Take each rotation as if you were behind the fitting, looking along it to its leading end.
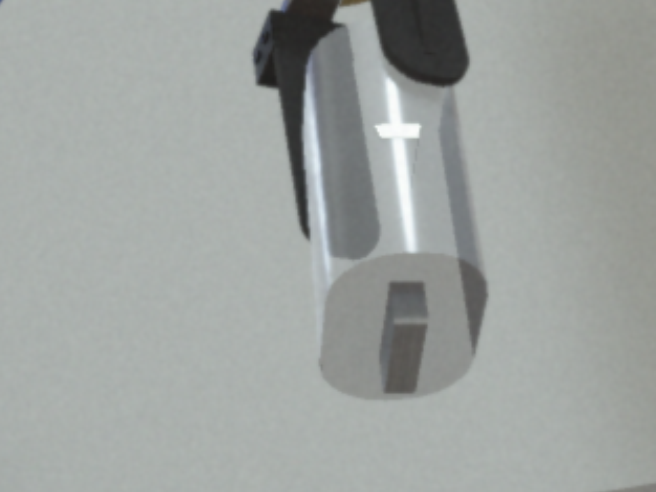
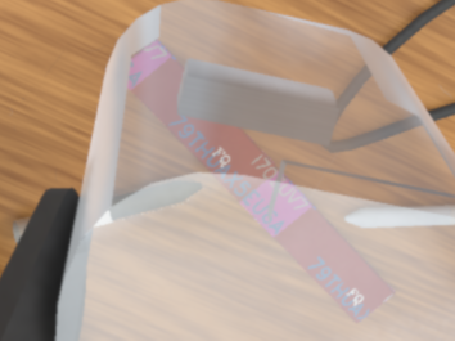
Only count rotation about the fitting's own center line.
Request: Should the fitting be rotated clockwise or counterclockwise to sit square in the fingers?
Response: counterclockwise
